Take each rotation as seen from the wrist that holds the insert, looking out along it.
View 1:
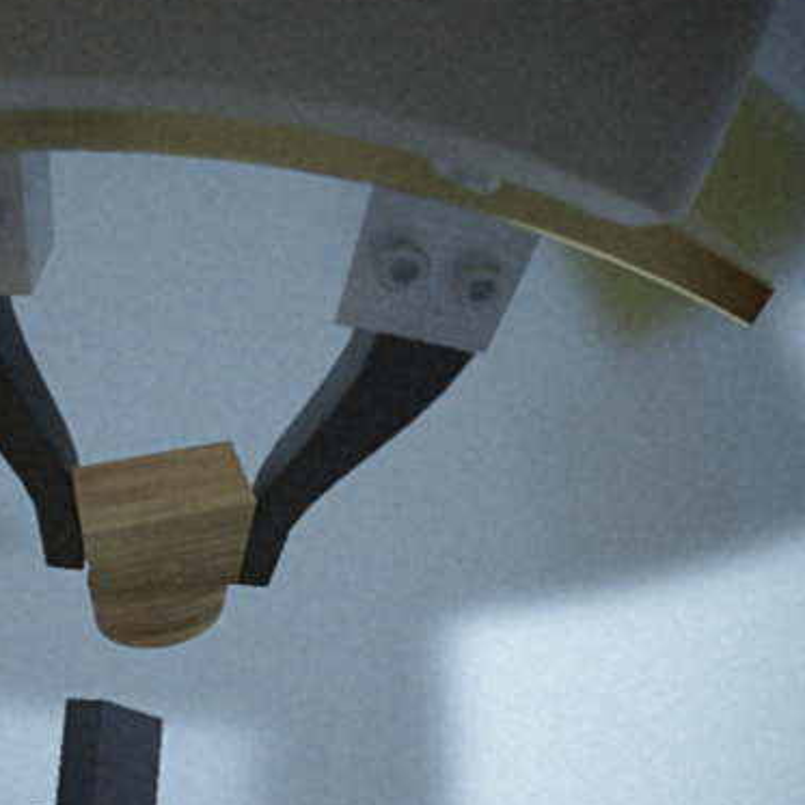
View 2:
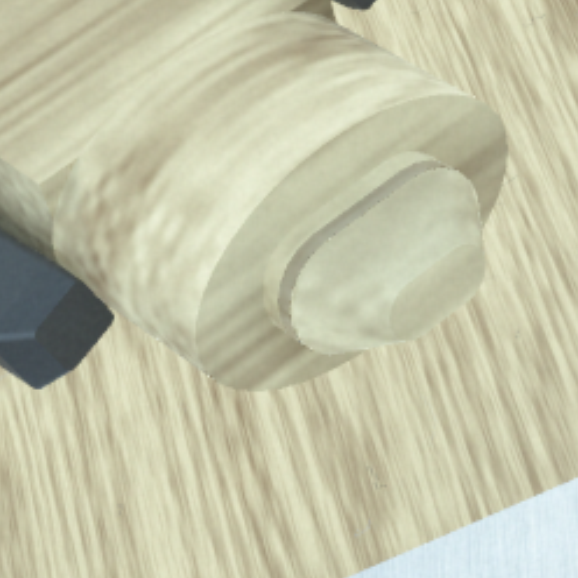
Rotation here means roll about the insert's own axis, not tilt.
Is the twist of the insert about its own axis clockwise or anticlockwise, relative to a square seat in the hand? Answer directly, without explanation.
anticlockwise
